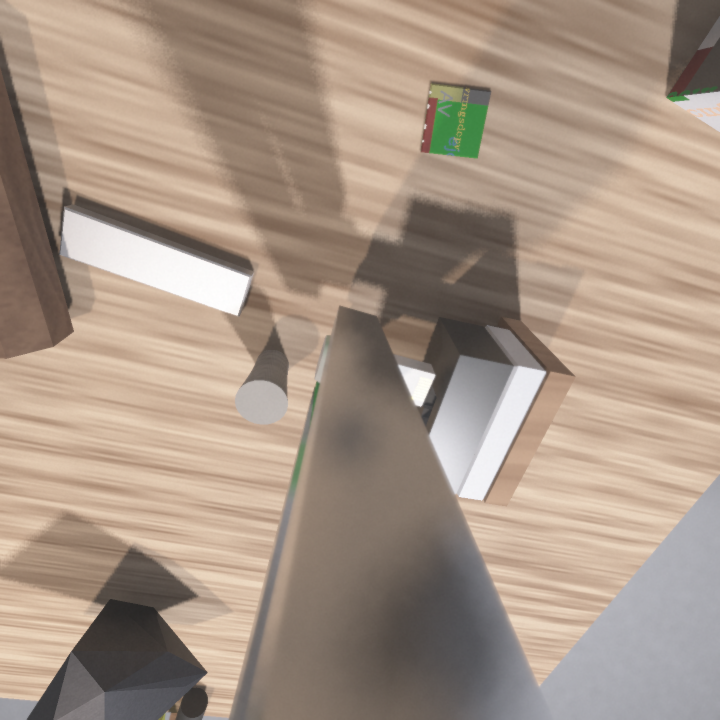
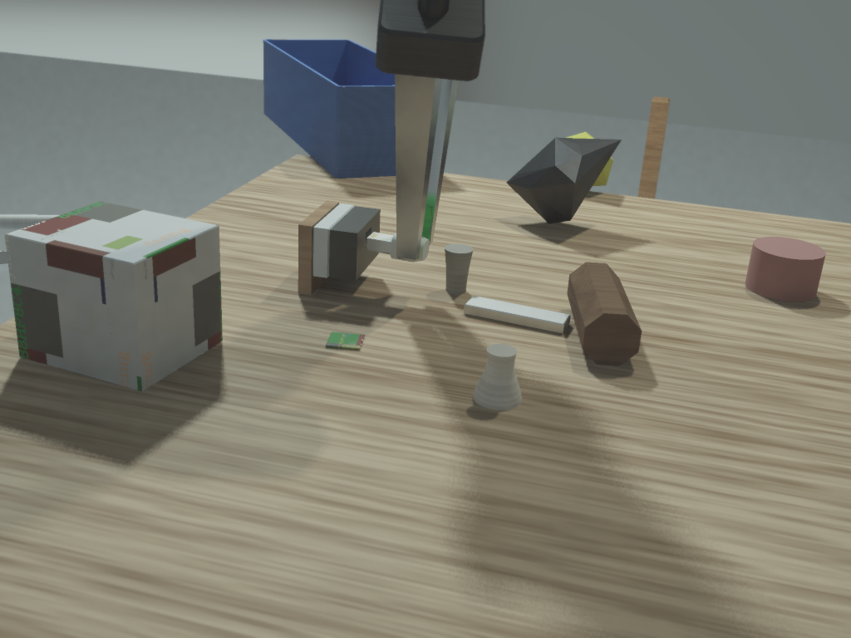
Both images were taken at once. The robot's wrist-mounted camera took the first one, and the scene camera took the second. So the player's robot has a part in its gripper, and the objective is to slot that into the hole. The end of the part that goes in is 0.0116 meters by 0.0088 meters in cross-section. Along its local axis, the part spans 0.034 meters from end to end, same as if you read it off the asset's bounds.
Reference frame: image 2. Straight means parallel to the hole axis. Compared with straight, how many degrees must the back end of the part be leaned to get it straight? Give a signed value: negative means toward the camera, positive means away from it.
+3°
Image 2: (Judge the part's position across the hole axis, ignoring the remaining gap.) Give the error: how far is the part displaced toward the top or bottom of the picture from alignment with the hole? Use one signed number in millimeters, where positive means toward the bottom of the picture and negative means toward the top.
+2.6 mm
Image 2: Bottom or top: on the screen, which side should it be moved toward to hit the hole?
top
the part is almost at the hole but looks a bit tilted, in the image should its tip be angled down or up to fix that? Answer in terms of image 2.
its tip should be angled down.
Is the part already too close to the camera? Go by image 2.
Yes
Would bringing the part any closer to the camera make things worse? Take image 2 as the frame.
Yes
